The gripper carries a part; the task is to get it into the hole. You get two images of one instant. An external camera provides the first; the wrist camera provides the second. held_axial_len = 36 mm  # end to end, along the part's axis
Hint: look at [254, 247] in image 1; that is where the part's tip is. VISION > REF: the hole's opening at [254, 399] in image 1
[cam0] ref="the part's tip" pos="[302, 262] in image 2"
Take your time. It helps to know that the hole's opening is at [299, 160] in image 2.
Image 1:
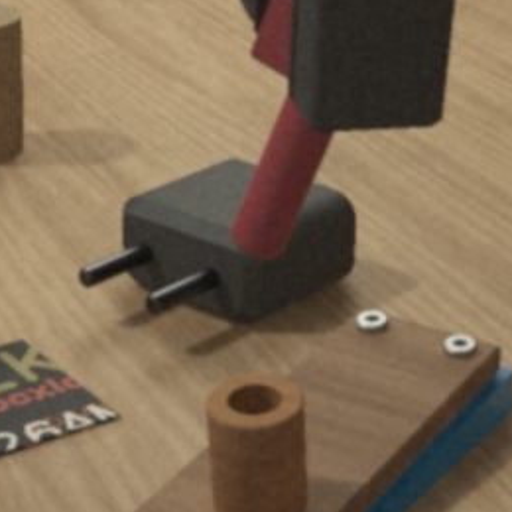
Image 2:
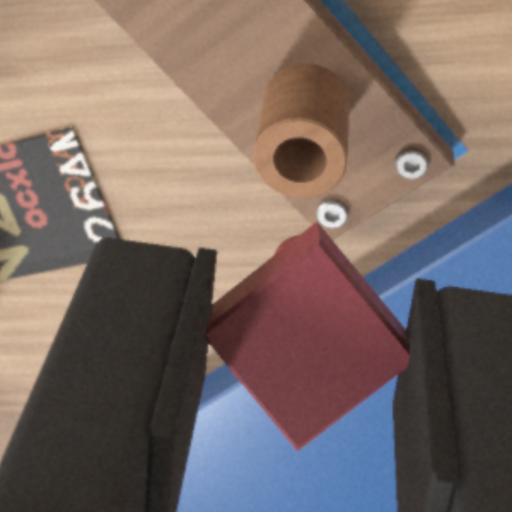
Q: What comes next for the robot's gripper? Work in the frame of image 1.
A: Swing the part's tail end 24.0 deg left and 2.3 deg towards the camera, pivoting on its leading end. Move the part 1.1 mm left and 1.8 mm away from the camera. Then guide it straight in.
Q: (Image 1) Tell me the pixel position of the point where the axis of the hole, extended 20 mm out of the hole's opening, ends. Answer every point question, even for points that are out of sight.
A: [248, 285]
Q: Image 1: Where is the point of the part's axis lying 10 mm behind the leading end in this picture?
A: [280, 185]
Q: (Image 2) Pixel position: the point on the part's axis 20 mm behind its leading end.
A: [305, 303]
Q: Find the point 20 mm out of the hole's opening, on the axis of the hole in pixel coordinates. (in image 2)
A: [291, 234]
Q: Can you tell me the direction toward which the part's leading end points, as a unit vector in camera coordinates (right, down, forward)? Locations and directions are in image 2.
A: [0.08, -0.06, 0.99]
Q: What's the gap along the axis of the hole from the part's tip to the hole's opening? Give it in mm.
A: 27.1 mm
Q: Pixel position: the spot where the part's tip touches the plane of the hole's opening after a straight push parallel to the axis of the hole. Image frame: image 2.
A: [312, 157]
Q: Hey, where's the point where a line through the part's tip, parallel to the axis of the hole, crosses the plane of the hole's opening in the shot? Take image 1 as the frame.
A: [262, 405]
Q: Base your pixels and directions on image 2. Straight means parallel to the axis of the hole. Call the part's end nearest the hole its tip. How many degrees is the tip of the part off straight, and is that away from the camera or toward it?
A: 24.0°, away from the camera
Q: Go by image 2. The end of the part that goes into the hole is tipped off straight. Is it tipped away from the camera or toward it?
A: away
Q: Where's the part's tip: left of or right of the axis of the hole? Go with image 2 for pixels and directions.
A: Right
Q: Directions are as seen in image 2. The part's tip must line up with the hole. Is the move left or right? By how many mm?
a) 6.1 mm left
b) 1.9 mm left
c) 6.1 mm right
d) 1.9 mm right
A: b
